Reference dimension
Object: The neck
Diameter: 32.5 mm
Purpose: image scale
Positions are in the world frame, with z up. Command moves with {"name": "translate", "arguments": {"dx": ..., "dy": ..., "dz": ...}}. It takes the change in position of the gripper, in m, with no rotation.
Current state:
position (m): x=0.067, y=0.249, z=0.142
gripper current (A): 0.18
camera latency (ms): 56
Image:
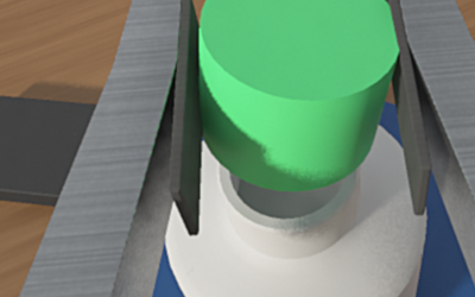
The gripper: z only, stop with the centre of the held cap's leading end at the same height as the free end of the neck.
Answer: {"name": "translate", "arguments": {"dx": 0.000, "dy": 0.000, "dz": -0.018}}
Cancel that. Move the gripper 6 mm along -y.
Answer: {"name": "translate", "arguments": {"dx": 0.000, "dy": -0.006, "dz": 0.000}}
